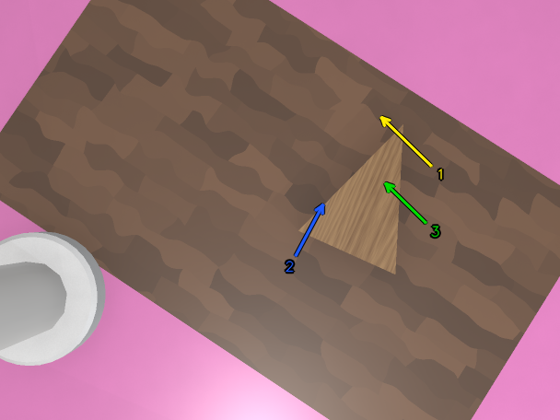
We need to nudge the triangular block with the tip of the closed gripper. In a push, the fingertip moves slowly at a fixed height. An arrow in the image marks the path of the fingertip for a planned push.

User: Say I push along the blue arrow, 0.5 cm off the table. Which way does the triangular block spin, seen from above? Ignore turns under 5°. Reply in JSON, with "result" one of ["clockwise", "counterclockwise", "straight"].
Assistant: {"result": "clockwise"}
